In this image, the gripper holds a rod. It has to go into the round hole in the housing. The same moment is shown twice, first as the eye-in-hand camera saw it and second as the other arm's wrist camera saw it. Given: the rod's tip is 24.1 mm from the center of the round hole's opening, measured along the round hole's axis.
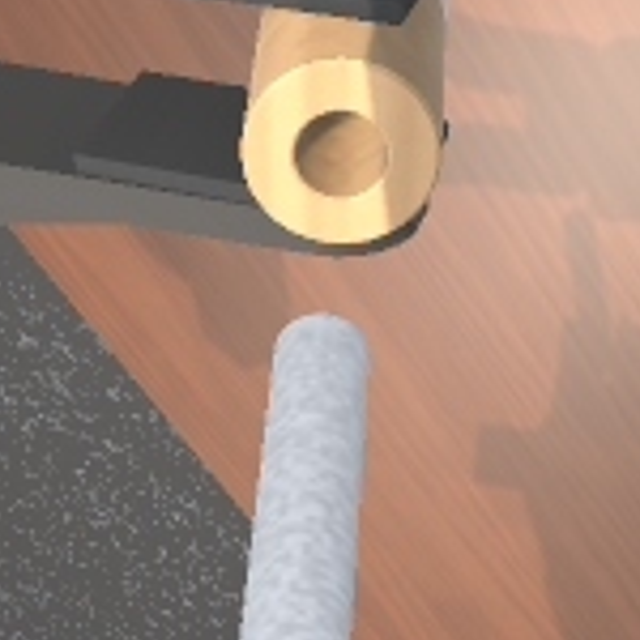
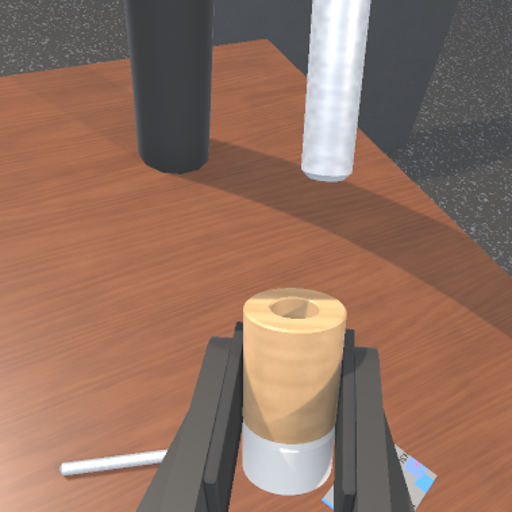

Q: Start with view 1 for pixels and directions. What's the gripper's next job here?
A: Shift the rod 4.0 mm nearer to the camera. Then push it straight in.
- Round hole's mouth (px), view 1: (341, 157)
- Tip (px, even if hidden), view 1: (322, 345)
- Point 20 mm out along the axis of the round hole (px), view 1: (329, 280)
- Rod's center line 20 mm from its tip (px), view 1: (308, 498)
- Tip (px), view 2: (326, 177)
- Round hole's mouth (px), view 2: (295, 307)
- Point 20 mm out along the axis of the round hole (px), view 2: (300, 200)
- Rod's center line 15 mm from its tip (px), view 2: (334, 77)
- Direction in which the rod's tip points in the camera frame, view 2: [-0.06, 0.89, 0.46]
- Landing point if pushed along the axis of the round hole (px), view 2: (316, 309)
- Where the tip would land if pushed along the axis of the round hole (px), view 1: (336, 194)
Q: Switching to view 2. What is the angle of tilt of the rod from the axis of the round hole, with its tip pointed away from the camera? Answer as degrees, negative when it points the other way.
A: 0
